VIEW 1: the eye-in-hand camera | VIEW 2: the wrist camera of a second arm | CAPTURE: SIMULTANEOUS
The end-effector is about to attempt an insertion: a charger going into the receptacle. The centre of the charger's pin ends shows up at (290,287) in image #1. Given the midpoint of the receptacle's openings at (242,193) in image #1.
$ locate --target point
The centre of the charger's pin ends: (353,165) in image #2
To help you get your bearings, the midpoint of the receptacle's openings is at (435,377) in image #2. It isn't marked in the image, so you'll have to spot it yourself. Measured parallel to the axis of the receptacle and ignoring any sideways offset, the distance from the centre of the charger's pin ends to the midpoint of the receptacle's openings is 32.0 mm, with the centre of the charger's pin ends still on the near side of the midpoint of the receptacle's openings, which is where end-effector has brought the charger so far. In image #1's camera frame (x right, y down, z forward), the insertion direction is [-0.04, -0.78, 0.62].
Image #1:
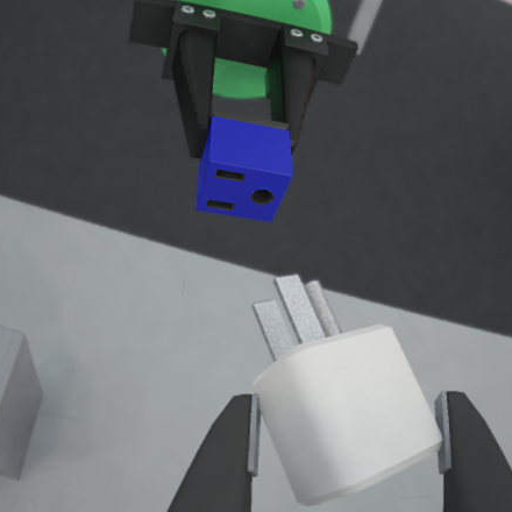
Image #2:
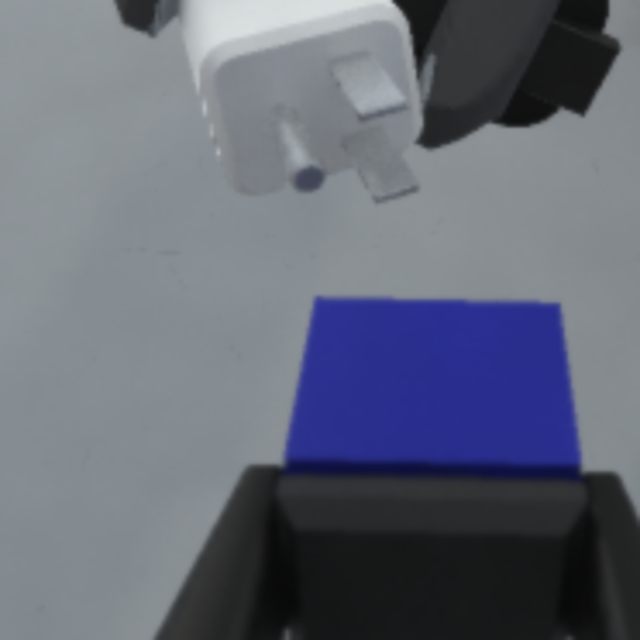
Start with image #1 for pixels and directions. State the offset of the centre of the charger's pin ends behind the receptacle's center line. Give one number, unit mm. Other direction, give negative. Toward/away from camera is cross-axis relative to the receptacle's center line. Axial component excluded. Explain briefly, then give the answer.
Image #1: tip at (290,287), receptacle at (242,193)
Image #2: tip at (353,165), receptacle at (435,377)
Let g be the gap along the axis, d the offset away from image #1's camera, and s the offset to the right in image #1
s ≈ 11.9 mm
In image #1 it looks 22.9 mm out along the axis: 0.74 g + 0.67 d - 0.04 s = 22.9
In image #2 it looks 25.7 mm out along the axis: 0.72 g - 0.67 d + 0.2 s = 25.7
Solving: g = 32.0 mm, d = -0.4 mm
=> -0.4
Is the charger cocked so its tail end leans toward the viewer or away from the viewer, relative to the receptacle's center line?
away
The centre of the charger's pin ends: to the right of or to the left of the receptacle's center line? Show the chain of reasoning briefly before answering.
Tip at (290,287), receptacle at (242,193)
Gap along the axis ≈ 32.0 mm
Pushed straight in, it lands at (284,191)
Its miss has a component of 42.0 px to the right
Scale that way ≈ 3.51 px/mm
Offset = 42.0 / 3.51 = 12.0 mm
=> right
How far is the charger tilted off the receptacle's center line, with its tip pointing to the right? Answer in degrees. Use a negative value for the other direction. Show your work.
Tip at (290,287)
50 mm back along its center line: (373,477)
If it were straight, that would be at (303,491)
The difference has a component of 75.4 px to the right
At about 4.65 px/mm, that's 75.4 / 4.65 = 16.2 mm
Its tail end leans asin(16.2 / 50) = 19° that way, so its tip points to the left
=> -19
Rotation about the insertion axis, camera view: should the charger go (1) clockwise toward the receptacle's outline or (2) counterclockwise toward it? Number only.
2
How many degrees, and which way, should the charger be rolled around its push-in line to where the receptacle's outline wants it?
8° counterclockwise.
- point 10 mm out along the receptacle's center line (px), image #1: (242,220)
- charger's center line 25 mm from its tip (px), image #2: (309,87)
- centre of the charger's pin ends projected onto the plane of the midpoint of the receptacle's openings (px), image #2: (322,346)
